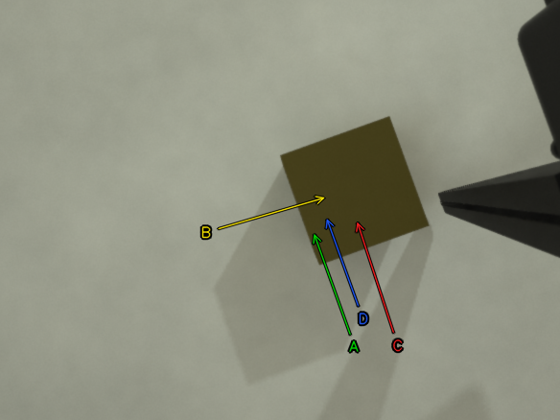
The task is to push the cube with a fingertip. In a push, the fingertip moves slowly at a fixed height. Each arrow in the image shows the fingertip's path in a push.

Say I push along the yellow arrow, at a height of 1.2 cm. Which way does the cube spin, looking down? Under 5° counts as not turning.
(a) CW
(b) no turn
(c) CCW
b
